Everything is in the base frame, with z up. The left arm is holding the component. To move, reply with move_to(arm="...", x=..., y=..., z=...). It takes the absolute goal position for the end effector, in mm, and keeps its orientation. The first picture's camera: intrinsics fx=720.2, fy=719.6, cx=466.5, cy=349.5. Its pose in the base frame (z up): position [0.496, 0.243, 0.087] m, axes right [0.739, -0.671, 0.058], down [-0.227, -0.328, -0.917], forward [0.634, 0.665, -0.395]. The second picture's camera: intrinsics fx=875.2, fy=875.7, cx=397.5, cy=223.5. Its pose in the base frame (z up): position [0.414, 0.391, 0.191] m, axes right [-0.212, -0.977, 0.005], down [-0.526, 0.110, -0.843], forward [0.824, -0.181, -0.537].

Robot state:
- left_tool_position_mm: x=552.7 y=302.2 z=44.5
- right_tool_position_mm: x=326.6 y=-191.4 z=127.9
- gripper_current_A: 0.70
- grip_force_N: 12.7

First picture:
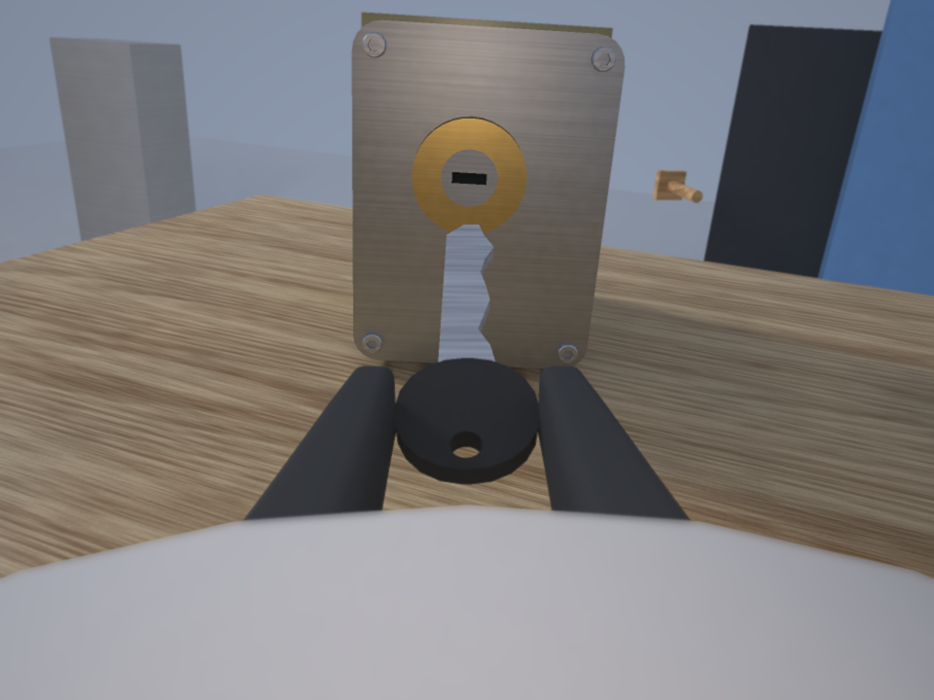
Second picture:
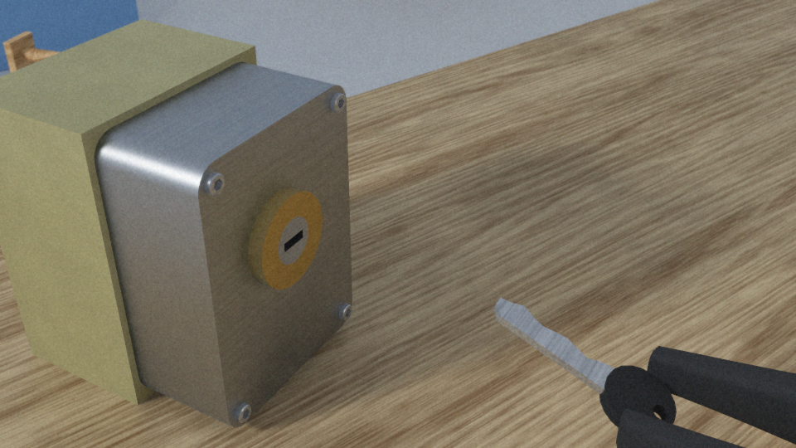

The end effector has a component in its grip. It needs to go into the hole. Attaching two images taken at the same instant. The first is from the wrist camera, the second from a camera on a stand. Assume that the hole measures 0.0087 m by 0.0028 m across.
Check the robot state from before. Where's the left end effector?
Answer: x=552.7 y=302.2 z=44.5

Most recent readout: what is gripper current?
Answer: 0.70 A

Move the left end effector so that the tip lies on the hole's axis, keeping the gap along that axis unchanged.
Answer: move_to(arm="left", x=552.6, y=302.2, z=42.2)

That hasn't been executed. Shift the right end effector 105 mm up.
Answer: move_to(arm="right", x=326.6, y=-191.4, z=232.9)
